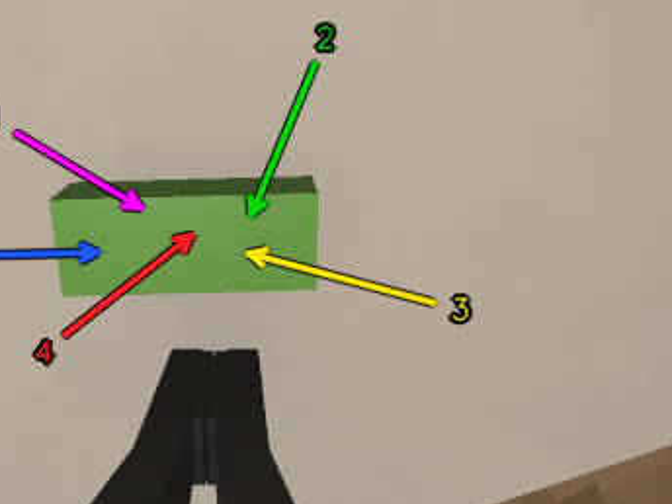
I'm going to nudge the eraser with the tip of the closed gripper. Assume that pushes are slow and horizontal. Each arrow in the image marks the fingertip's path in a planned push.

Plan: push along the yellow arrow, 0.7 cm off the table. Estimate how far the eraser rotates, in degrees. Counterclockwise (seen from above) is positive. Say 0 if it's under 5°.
0
